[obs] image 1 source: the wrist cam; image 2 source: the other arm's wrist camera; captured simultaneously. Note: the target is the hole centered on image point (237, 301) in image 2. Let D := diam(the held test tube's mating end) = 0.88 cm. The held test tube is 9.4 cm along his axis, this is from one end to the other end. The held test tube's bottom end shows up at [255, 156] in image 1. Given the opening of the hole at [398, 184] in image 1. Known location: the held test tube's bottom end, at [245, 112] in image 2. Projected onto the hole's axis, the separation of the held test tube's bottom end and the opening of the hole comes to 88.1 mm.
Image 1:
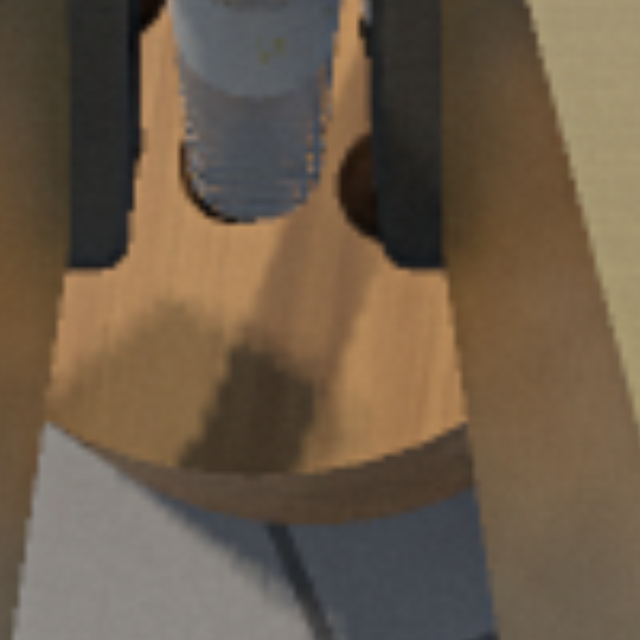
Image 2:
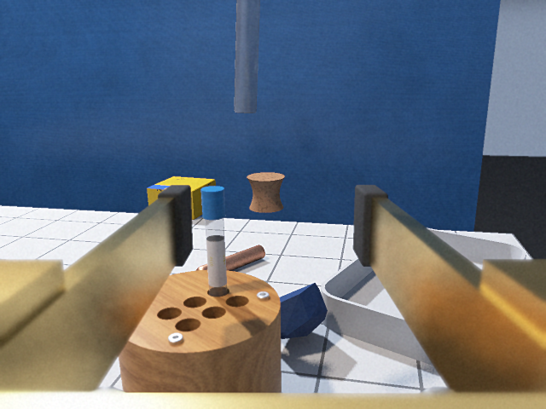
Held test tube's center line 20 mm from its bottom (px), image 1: [255, 102]
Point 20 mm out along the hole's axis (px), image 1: [384, 146]
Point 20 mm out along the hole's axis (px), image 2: [235, 262]
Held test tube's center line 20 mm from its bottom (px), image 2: [246, 59]
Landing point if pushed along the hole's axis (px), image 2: [251, 312]
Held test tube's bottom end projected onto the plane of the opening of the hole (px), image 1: [351, 323]
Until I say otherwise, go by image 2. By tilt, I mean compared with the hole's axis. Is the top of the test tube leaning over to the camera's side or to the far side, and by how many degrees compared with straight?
To the far side, 4 degrees.
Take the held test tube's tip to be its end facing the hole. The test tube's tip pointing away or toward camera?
toward
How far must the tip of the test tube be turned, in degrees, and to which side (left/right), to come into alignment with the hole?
4 degrees, right
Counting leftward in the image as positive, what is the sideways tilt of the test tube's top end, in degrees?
-4°
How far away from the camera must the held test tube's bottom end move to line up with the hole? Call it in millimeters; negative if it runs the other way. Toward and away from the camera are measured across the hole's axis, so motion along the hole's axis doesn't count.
11.0
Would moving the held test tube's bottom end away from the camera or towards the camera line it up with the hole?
Away
